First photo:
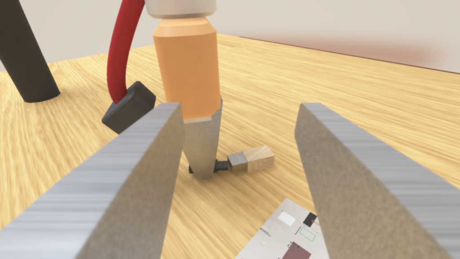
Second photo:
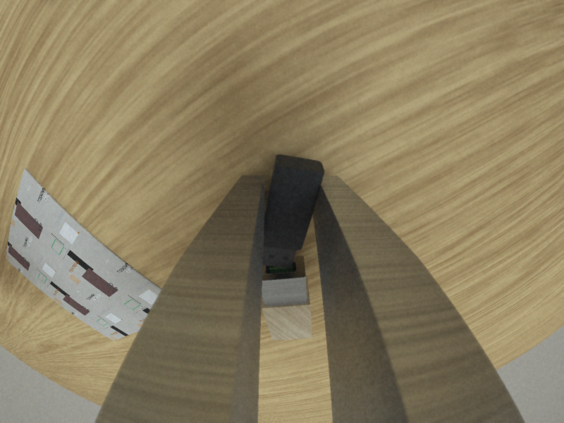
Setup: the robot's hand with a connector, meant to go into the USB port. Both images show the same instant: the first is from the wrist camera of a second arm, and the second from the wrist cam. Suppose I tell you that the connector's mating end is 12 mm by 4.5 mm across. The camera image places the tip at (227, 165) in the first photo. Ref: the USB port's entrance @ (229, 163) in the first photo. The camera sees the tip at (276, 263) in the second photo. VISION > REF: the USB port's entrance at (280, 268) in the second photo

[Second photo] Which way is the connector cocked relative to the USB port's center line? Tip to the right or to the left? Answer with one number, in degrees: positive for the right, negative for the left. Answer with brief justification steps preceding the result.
Tip at (276, 263)
30 mm back along its center line: (291, 200)
If it were straight, that would be at (264, 200)
The difference has a component of 26.5 px to the right
At about 3.04 px/mm, that's 26.5 / 3.04 = 8.7 mm
Its back end leans asin(8.7 / 30) = 17° that way, so its tip points to the left
Answer: -17

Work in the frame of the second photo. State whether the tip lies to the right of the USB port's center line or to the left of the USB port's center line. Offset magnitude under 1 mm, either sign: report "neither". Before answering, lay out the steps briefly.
Tip at (276, 263), USB port at (280, 268)
Gap along the axis ≈ 2.9 mm
Pushed straight in, it lands at (277, 267)
Its miss has a component of 3.6 px to the left
Scale that way ≈ 2.47 px/mm
Offset = 3.6 / 2.47 = 1.5 mm
Answer: Left
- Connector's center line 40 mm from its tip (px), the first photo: (193, 166)
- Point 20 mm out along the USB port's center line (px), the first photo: (213, 167)
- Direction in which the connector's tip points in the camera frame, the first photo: [1.00, -0.04, -0.01]
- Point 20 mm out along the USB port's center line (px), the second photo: (274, 230)
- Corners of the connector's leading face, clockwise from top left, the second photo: (261, 257), (290, 260), (291, 268), (260, 265)
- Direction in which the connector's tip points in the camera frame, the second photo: [-0.17, 0.81, 0.56]
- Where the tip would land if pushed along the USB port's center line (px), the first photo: (230, 164)

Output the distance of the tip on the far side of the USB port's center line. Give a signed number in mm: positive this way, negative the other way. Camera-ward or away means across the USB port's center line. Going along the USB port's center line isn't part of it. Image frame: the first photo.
-0.9

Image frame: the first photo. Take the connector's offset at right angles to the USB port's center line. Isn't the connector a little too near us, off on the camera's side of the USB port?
Yes
